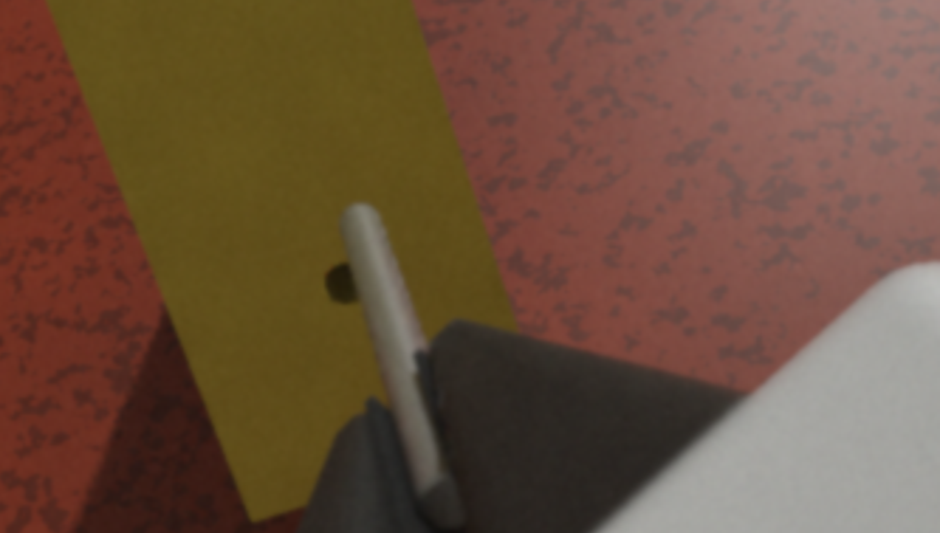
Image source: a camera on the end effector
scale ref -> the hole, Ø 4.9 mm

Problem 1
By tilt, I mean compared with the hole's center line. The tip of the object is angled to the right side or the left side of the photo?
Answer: It is angled to the left side.

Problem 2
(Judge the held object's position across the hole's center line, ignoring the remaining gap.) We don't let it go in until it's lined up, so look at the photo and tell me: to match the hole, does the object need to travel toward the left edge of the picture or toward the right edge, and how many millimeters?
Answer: Toward the left edge, 0.8 mm

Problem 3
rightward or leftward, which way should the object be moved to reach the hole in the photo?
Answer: leftward

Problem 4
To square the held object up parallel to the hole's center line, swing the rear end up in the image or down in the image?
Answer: up

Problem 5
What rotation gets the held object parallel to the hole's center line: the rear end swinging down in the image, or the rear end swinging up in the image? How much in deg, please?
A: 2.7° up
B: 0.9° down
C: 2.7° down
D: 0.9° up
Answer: A

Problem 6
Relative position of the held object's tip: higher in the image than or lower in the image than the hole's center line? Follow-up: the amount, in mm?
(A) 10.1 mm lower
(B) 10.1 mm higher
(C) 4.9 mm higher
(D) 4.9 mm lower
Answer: B

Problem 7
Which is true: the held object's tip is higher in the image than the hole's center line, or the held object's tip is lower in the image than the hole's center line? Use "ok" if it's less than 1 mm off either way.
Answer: higher

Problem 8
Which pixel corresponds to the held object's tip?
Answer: [359, 222]

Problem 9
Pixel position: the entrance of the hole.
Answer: [346, 284]

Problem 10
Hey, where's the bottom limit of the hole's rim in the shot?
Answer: [345, 304]

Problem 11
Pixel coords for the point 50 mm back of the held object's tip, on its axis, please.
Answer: [420, 412]

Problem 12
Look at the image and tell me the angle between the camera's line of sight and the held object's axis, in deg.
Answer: 17.5°

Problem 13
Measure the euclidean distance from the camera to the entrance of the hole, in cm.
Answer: 18.2 cm

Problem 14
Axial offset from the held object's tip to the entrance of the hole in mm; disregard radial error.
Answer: 11.7 mm

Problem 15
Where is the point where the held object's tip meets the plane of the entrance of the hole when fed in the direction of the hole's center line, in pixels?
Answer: [355, 197]

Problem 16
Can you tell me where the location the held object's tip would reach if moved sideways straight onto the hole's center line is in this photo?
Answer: [349, 314]
